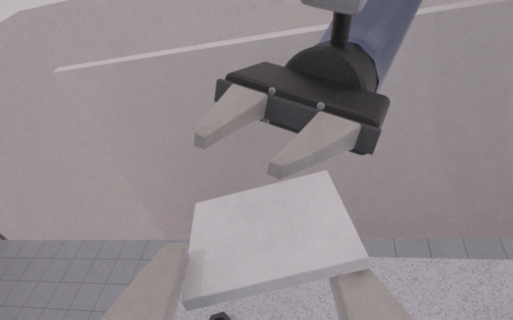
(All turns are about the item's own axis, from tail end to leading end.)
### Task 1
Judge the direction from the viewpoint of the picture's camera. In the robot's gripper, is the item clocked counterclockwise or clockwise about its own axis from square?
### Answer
counterclockwise
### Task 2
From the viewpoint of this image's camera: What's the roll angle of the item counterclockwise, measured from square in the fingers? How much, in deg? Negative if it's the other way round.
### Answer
14.4
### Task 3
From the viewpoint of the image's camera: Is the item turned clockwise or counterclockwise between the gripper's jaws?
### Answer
counterclockwise
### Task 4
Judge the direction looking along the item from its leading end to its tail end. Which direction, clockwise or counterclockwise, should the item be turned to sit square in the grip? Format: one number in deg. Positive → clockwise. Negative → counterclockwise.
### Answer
-14.4
